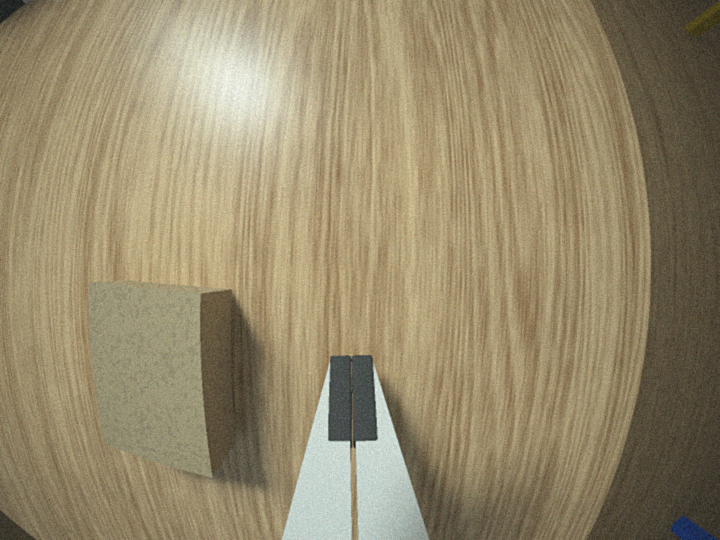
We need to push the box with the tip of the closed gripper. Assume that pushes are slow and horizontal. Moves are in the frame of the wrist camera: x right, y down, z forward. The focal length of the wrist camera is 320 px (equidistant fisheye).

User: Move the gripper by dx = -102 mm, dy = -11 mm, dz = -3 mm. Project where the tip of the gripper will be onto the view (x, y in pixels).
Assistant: [146, 326]

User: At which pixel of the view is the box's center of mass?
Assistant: [160, 372]

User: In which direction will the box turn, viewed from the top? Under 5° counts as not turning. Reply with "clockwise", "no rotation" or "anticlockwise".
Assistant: anticlockwise
